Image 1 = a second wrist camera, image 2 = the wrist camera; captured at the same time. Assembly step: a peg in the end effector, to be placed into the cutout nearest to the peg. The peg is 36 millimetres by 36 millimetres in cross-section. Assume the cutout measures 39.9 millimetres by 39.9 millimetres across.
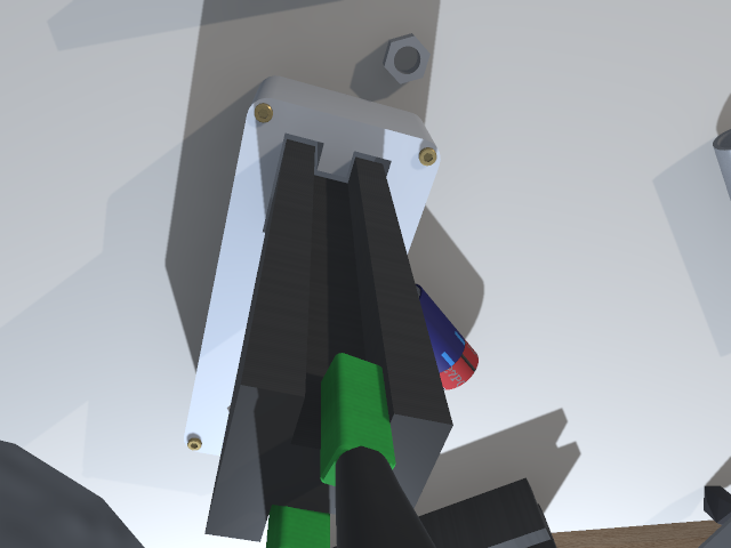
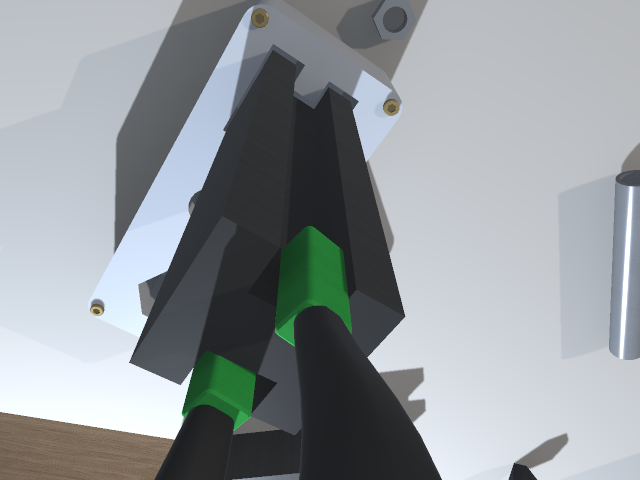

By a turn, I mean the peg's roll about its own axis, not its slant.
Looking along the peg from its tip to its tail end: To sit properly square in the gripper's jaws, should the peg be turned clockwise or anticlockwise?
Anticlockwise

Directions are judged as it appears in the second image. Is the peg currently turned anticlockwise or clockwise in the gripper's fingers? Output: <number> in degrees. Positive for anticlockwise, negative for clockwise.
9

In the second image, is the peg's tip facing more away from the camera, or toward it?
Away

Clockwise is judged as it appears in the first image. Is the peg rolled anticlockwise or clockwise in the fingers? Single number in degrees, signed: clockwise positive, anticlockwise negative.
-9

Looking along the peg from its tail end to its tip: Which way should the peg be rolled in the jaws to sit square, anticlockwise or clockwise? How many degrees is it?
Clockwise, 9°
